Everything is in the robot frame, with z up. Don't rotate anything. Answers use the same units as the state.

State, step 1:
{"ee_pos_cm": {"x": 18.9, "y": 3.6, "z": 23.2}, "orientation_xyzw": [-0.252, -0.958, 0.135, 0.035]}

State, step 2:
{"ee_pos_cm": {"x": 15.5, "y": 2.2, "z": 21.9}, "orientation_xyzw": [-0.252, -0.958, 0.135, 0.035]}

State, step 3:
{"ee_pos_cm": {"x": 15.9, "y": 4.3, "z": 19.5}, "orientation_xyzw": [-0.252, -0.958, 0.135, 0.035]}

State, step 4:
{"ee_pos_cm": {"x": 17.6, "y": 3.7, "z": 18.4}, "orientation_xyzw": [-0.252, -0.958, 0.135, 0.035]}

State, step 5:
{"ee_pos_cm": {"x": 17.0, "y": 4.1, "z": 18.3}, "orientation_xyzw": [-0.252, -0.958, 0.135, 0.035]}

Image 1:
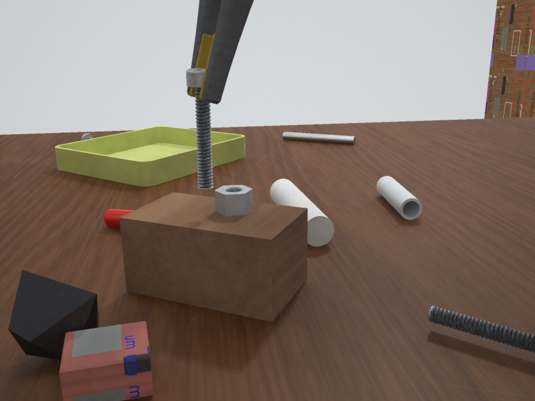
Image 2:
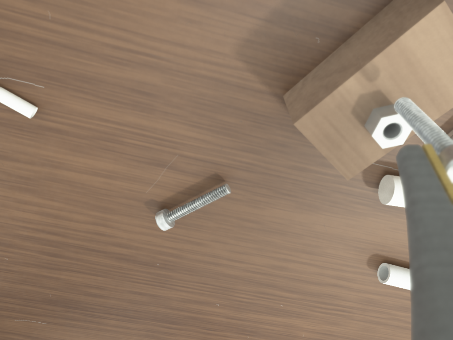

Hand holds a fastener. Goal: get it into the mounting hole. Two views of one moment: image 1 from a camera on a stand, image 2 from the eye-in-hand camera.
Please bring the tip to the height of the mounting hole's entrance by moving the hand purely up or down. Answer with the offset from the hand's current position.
{"x": 0.0, "y": 0.0, "z": -0.2}
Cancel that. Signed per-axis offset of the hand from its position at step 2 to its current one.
{"x": 1.5, "y": 1.9, "z": -3.6}
